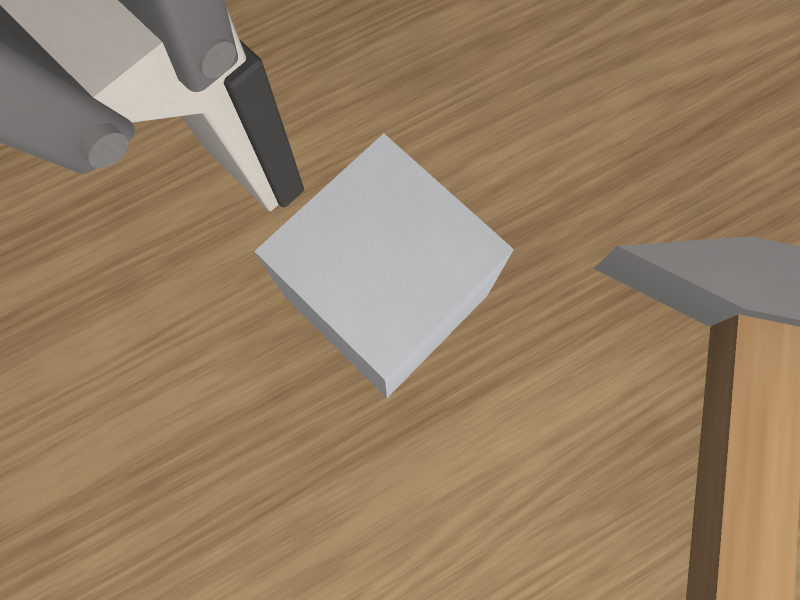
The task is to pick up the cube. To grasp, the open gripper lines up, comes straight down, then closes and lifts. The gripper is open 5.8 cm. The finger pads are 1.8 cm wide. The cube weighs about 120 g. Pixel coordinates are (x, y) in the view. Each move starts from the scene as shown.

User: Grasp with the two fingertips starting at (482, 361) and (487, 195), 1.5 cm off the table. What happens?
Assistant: It slips out as the fingers close.

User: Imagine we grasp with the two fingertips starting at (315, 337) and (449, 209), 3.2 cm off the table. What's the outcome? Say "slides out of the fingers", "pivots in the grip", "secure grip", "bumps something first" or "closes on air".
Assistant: secure grip

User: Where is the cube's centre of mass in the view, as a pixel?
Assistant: (385, 276)
